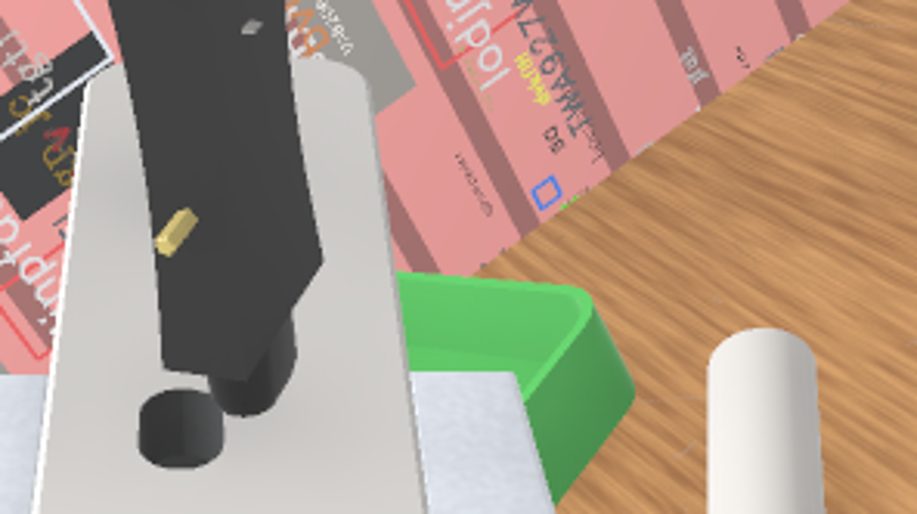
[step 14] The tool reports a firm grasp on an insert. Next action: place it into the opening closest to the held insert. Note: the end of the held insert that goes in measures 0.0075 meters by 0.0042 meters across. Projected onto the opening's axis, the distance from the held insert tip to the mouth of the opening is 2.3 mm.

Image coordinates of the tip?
[255, 386]
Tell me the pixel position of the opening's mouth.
[181, 427]
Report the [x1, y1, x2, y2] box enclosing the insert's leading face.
[218, 357, 292, 417]
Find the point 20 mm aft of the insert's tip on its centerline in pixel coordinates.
[215, 92]
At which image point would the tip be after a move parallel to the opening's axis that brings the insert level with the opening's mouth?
[255, 417]
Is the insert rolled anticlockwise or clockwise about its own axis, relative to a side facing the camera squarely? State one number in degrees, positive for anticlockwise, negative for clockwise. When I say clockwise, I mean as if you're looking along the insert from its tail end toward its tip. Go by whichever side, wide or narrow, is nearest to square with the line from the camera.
-26.3
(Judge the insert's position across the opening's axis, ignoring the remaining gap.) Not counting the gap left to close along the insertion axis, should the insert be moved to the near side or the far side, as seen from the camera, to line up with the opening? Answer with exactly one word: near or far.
near
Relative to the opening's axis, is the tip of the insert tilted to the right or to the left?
Right
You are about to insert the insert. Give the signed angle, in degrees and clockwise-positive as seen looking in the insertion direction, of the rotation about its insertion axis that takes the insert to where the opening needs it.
-22.7°
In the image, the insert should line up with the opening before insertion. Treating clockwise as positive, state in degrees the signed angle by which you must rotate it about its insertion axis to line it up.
-22.7°
